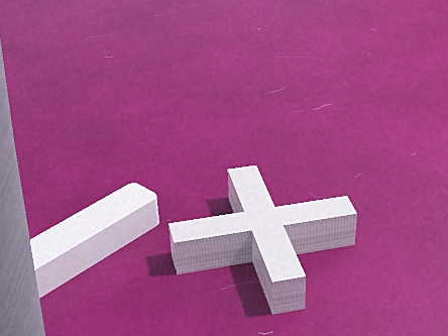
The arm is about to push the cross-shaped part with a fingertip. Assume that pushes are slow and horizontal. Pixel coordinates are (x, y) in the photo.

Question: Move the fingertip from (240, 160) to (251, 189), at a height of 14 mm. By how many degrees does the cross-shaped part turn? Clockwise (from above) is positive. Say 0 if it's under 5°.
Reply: 0
